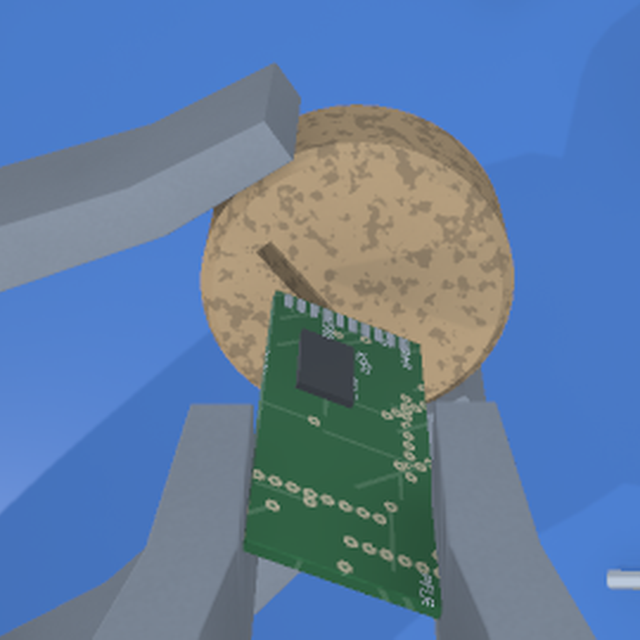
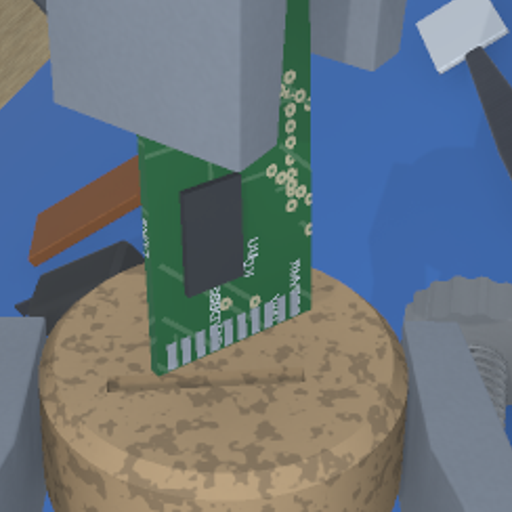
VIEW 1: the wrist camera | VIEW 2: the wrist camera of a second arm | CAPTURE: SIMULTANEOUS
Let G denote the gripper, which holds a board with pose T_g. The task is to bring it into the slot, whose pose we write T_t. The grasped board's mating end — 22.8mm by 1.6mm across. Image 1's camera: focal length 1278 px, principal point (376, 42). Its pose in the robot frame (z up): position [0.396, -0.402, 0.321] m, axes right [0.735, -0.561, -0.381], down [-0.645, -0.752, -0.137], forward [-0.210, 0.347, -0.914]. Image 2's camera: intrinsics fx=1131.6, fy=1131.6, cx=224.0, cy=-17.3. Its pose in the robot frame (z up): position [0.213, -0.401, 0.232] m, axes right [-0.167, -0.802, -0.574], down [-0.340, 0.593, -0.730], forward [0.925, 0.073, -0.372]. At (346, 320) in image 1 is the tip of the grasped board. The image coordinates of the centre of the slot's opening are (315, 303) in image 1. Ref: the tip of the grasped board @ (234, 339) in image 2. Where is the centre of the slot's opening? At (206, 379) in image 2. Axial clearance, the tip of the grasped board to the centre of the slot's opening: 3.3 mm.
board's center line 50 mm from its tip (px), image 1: (343, 550)
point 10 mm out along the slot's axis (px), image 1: (313, 340)
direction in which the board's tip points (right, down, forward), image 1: [-0.02, -0.29, 0.96]
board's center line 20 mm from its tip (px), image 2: (230, 197)
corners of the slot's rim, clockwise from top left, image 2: (107, 376), (302, 366), (305, 382), (107, 392)
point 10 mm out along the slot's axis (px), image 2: (206, 310)
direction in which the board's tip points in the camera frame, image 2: [0.03, 0.94, 0.33]
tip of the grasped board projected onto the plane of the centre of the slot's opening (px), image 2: (234, 361)
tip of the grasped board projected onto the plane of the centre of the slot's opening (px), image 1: (346, 309)
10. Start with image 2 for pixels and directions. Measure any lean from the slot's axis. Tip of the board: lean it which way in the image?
Left
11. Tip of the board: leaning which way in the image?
Right
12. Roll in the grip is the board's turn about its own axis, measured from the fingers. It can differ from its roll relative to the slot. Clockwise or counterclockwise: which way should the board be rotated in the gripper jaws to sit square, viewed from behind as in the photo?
Counterclockwise
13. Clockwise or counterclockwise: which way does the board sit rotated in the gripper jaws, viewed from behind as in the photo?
Clockwise
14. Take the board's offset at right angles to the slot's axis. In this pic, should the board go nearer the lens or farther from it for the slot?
Nearer
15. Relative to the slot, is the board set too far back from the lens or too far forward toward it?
Too far back from the lens, 3 mm.
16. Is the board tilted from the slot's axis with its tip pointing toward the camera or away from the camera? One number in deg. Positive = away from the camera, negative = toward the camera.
-1
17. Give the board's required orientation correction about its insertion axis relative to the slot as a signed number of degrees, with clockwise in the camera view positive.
28°
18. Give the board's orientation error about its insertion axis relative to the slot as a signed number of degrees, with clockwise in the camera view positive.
-28°
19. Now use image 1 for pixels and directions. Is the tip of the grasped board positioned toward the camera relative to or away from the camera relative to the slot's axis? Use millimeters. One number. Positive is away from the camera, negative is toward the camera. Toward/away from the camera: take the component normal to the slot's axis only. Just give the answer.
1
